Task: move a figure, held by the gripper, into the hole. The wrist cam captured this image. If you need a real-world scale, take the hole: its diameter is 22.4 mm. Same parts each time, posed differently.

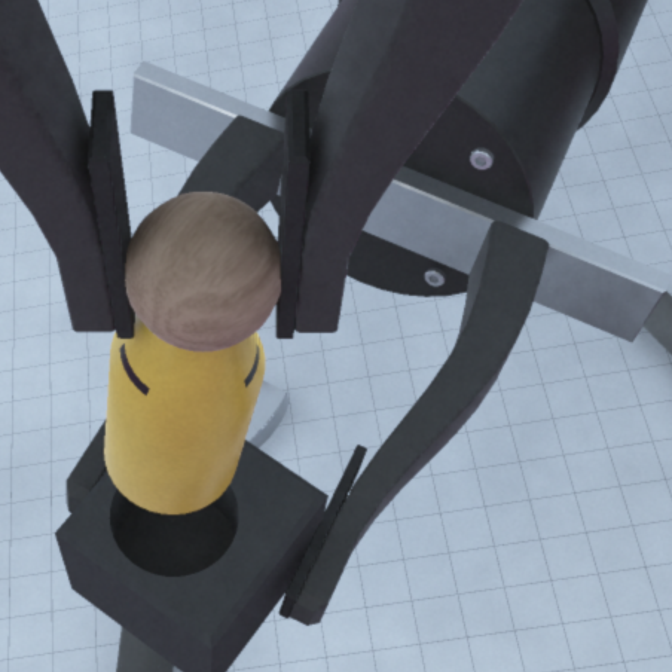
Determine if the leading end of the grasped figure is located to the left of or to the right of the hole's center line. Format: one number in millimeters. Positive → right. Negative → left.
0.0
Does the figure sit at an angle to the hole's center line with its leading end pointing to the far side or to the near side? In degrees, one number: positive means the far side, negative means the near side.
0.5

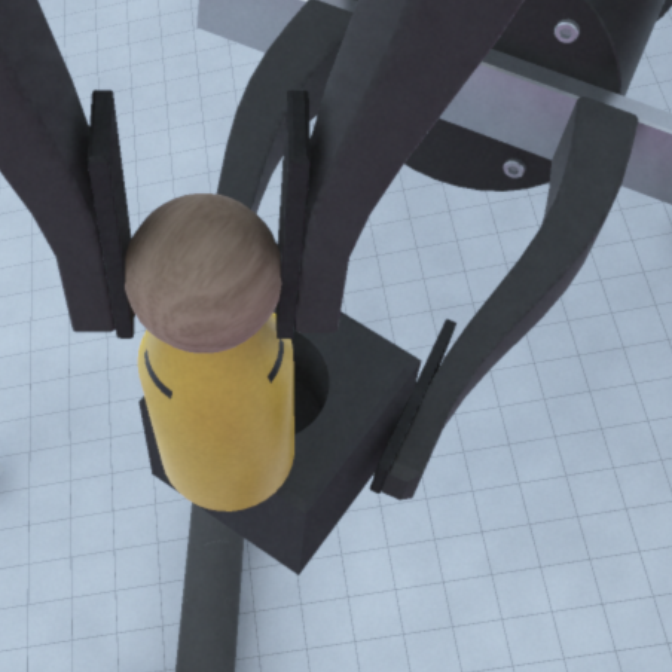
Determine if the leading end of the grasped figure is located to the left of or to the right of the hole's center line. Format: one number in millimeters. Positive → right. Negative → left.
-5.6
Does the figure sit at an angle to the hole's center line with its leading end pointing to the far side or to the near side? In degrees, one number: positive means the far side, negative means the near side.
0.8

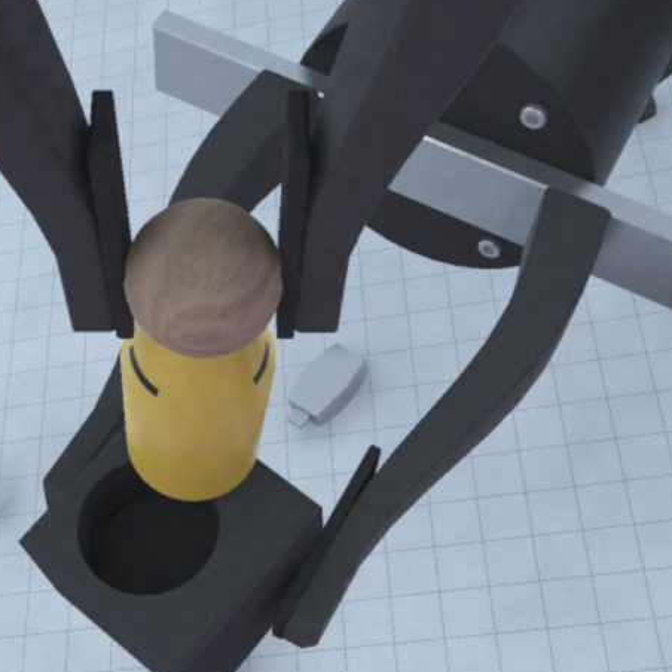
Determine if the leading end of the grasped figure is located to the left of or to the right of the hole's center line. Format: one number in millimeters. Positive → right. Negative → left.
11.1
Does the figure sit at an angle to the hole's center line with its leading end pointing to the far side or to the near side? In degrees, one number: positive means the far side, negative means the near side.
3.6

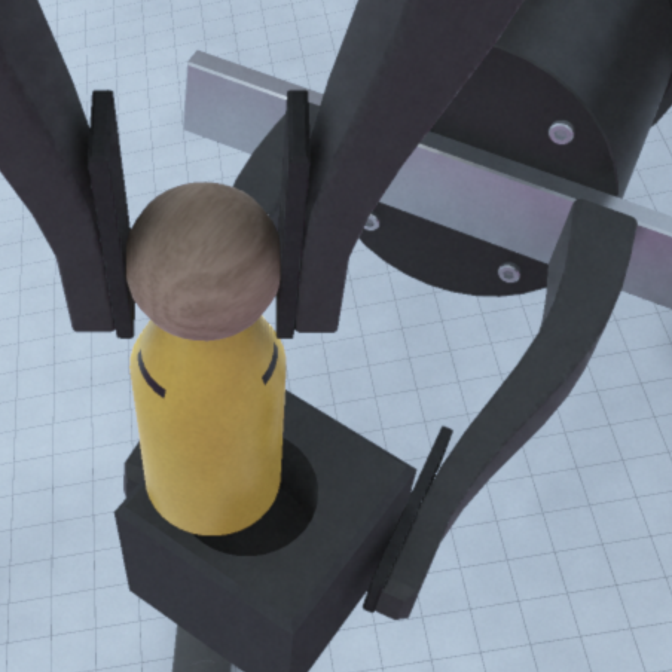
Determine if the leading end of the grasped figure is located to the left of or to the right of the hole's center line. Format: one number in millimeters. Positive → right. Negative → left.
-5.2
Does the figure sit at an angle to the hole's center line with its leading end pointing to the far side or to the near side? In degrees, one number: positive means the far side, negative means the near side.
-0.6
